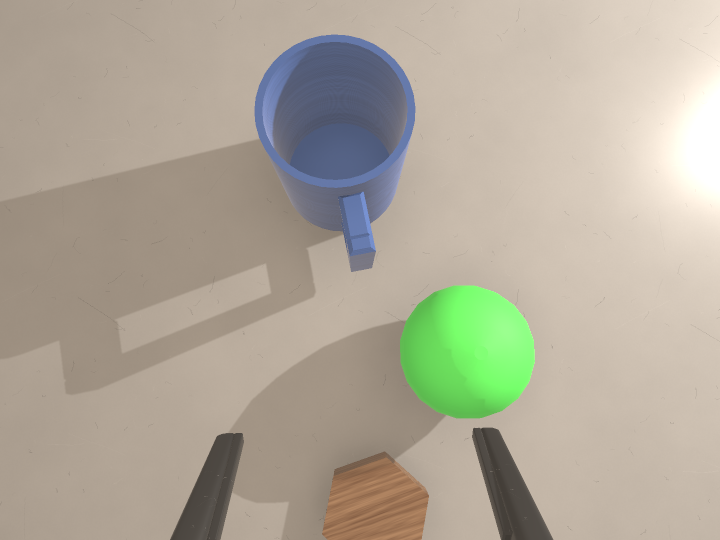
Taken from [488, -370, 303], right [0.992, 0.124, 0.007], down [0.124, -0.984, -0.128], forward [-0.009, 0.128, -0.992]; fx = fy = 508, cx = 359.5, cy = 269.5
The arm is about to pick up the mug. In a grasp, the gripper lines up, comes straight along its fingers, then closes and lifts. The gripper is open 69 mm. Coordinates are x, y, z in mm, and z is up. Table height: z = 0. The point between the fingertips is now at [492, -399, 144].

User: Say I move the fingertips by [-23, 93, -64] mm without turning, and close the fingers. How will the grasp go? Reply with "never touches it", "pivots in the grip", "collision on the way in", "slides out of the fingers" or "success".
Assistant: slides out of the fingers
